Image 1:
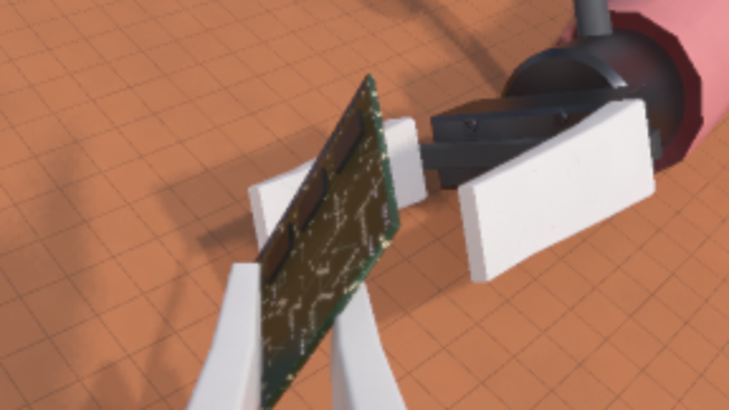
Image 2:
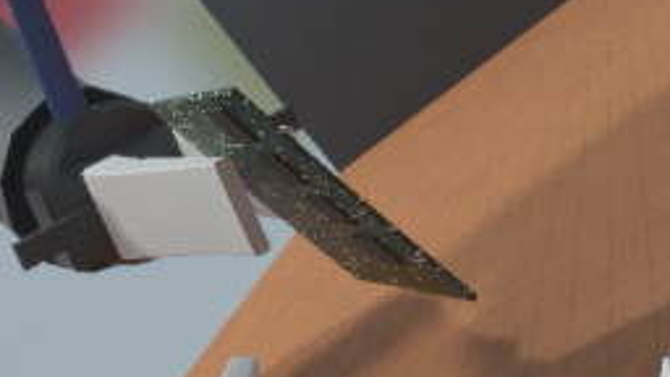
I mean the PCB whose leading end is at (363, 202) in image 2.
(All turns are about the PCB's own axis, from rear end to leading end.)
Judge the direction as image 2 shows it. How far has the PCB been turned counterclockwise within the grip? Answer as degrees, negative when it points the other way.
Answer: 27
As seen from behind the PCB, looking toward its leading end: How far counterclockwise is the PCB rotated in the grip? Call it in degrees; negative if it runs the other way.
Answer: -27
